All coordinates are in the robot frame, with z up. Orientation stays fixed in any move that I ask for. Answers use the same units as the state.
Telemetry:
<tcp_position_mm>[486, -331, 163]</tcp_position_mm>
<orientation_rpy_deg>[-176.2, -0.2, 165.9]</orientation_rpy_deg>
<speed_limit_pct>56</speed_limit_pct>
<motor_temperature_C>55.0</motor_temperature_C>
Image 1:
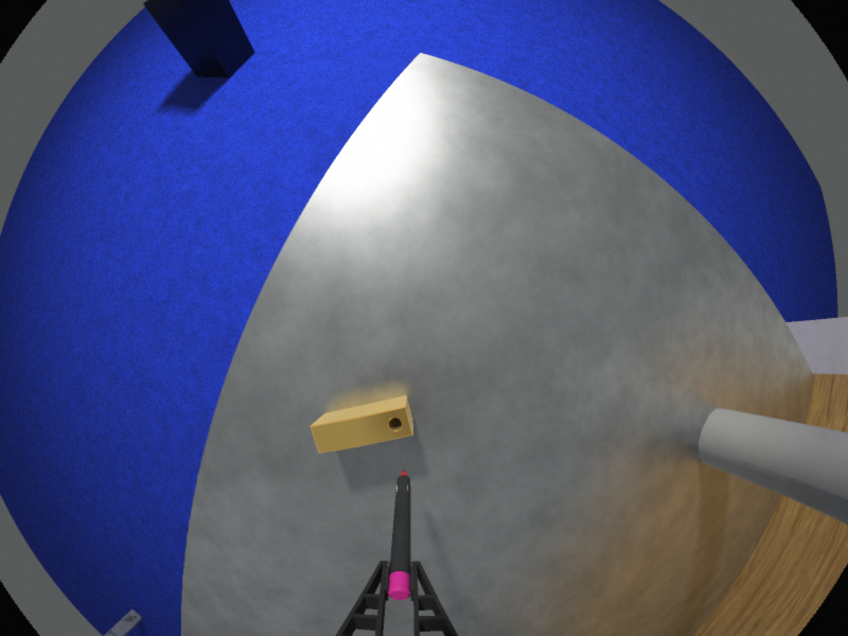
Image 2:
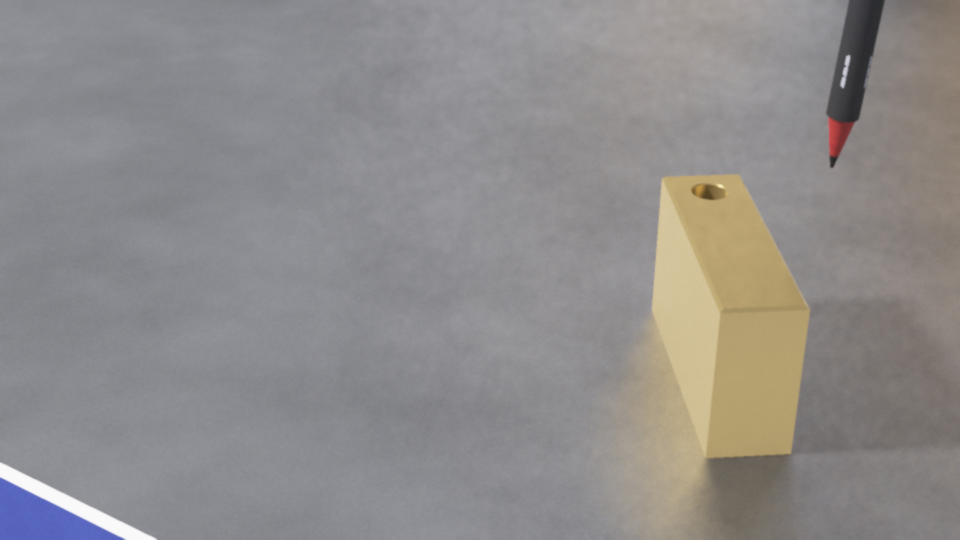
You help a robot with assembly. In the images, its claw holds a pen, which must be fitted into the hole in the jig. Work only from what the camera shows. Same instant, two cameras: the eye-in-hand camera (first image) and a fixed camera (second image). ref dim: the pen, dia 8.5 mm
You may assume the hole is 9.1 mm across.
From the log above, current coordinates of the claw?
[486, -331, 163]
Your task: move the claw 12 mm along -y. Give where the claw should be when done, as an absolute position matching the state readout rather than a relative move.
[486, -343, 163]
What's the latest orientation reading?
[-176.2, -0.2, 165.9]
